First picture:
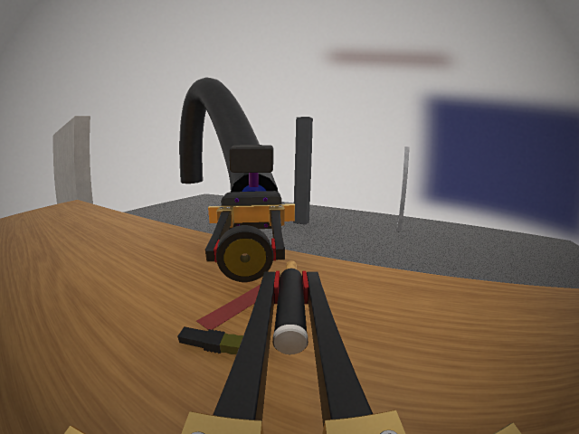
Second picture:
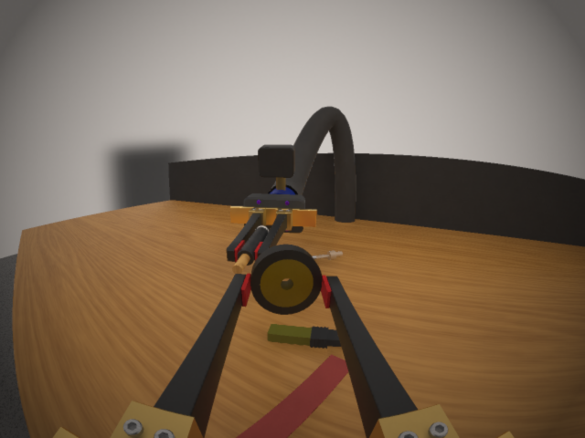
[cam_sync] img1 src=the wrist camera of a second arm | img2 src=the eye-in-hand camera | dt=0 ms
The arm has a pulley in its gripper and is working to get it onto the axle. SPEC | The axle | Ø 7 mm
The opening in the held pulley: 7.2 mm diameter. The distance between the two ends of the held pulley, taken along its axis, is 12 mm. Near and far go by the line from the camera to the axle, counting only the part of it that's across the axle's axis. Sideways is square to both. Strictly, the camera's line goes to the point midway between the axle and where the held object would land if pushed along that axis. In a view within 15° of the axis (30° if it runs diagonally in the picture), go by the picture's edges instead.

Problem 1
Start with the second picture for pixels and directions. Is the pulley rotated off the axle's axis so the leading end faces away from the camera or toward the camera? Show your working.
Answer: Leading end at (284, 275)
10 mm back along its center line: (286, 282)
If it were straight, that would be at (282, 284)
The difference has a component of 2.7 px toward the camera
At about 1.5 px/mm, that's 2.7 / 1.5 = 1.8 mm
Its tail end leans asin(1.8 / 10) = 10° that way, so its leading end points away from the camera
=> Away
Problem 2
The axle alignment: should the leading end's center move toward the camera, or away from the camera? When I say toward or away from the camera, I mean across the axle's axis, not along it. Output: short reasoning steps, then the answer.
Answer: The second picture: leading end at (284, 275), axle at (237, 270)
The first picture: leading end at (245, 258), axle at (291, 265)
Let g be the gap along the axis, d the offset away from the second picture's camera, and s the offset to the right in the second picture
s ≈ 28.6 mm
In the second picture it looks -12.8 mm out along the axis: 0.55 g + 0.83 d - 0.14 s = -12.8
In the first picture it looks 4.4 mm out along the axis: 0.38 g - 0.84 d - 0.38 s = 4.4
Solving: g = 6.8 mm, d = -15.1 mm
=> Away
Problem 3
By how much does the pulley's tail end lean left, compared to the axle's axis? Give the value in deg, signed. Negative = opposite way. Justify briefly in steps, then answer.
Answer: Leading end at (284, 275)
10 mm back along its center line: (286, 282)
If it were straight, that would be at (282, 284)
The difference has a component of 3.0 px right
At about 1.75 px/mm, that's 3.0 / 1.75 = 1.7 mm
Its tail end leans asin(1.7 / 10) = 10° that way, so its leading end points left
=> -10
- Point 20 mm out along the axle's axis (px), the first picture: (291, 255)
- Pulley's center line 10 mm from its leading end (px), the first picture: (244, 252)
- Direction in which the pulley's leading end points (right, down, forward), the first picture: [0.22, 0.28, -0.94]
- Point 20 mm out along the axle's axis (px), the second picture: (227, 285)
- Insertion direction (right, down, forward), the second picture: [0.10, -0.26, 0.96]
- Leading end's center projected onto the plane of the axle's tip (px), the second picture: (286, 271)
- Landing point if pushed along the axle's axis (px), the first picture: (243, 261)
